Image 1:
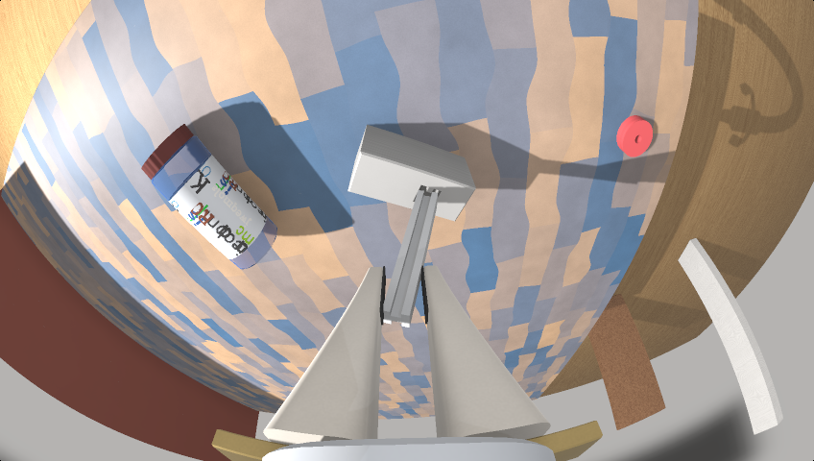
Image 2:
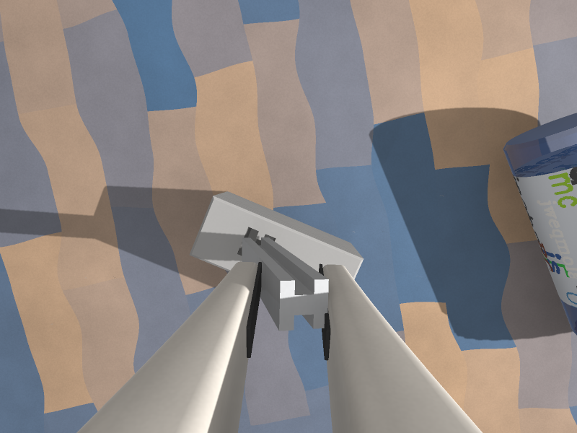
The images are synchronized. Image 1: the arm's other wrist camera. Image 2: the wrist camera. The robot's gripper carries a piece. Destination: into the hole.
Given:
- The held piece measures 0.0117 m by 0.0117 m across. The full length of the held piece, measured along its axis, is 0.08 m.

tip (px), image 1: (427, 199)
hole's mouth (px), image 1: (427, 196)
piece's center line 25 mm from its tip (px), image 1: (420, 228)
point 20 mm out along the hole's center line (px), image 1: (429, 217)
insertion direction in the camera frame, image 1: [-0.02, -0.69, 0.73]
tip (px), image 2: (255, 250)
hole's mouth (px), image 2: (256, 246)
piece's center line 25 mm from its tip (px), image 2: (265, 261)
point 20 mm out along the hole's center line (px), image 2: (251, 256)
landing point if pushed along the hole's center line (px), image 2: (256, 248)
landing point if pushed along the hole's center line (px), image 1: (427, 194)
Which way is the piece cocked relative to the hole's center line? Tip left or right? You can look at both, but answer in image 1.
right
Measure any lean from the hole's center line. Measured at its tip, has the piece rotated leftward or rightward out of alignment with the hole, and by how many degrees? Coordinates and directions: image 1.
Rightward, 14°
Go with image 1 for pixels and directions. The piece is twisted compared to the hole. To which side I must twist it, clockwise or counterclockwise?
Clockwise
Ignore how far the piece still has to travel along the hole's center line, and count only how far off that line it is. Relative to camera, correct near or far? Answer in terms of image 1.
Far
